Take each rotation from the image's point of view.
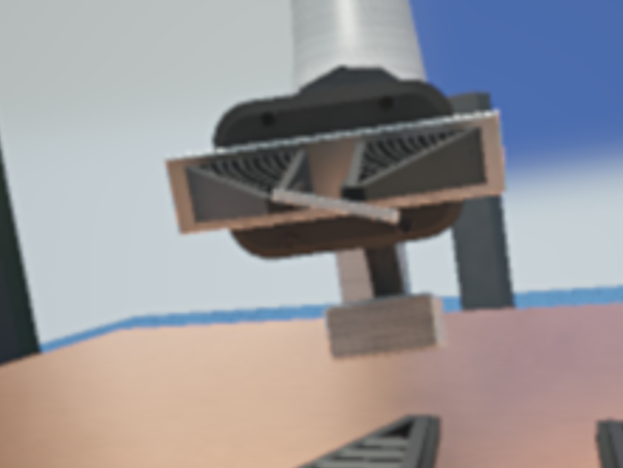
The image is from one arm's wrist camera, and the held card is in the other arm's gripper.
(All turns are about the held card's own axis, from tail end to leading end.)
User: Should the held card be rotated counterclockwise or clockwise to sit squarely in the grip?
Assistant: counterclockwise
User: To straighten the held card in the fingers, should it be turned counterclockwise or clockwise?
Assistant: counterclockwise
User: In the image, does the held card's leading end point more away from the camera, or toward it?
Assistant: toward
